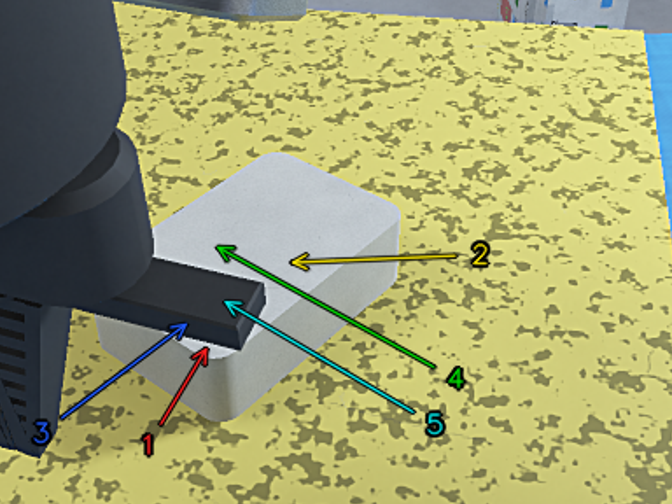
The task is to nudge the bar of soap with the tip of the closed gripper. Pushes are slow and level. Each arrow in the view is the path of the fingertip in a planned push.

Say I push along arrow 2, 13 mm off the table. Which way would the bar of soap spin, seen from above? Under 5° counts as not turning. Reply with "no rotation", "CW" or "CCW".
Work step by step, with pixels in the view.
The push goes from [455, 255] to [292, 262].
In the view, it goes mostly left.
The center of mass is at [250, 275].
The push's line passes above the center of mass.
Pushing left, above the center of mass, turns it counterclockwise.
Answer: CCW
